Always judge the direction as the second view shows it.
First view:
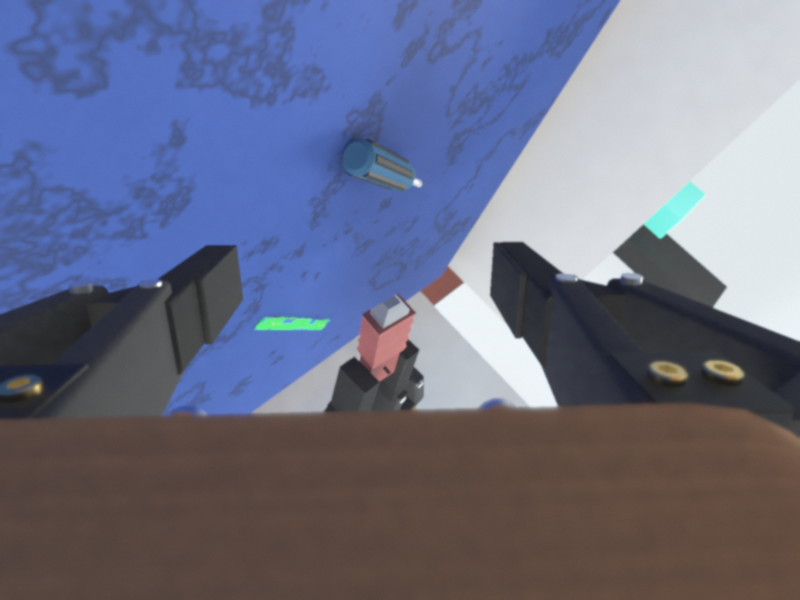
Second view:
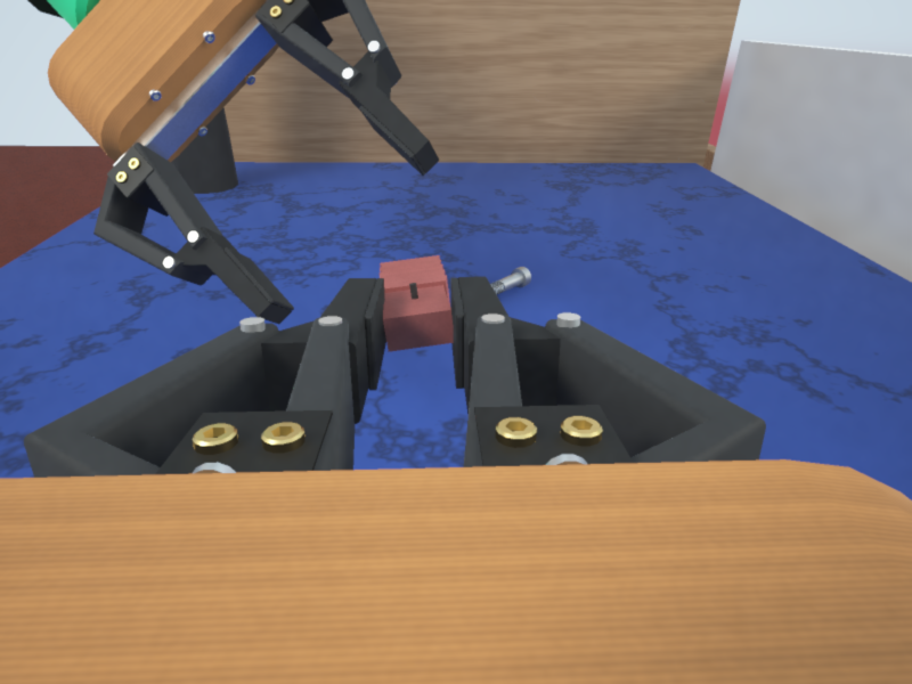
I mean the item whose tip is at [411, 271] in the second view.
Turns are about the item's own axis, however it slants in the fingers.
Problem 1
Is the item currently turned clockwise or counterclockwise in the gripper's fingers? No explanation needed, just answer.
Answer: counterclockwise
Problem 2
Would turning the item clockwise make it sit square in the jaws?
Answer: yes
